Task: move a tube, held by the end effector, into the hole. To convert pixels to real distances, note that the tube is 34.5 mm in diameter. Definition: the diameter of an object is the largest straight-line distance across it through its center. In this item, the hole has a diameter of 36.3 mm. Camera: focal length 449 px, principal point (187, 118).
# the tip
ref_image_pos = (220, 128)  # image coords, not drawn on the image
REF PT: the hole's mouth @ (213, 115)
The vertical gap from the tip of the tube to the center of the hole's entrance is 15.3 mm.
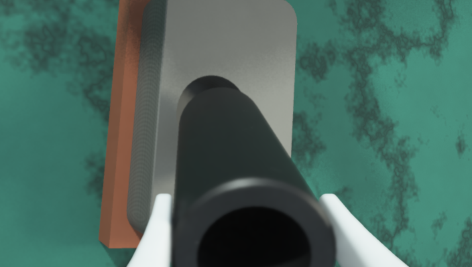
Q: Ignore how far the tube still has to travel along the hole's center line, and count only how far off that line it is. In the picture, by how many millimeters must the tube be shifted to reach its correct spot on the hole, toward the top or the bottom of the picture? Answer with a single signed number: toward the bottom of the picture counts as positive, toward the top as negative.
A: -5.9 mm
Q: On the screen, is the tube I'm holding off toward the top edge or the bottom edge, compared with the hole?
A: bottom
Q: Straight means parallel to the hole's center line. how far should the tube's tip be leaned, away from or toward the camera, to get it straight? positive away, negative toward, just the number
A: -26.2°
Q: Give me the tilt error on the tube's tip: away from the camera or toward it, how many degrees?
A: Away from the camera, 26.2°
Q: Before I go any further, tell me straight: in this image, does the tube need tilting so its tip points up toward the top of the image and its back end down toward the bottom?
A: No
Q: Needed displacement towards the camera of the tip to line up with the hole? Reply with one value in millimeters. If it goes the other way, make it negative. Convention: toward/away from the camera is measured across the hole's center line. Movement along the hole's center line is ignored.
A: -5.6
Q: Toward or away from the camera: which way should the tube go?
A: Away from the camera
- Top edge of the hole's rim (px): (208, 75)
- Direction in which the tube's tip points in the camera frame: [0.00, -0.26, 0.97]
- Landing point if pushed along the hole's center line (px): (204, 130)
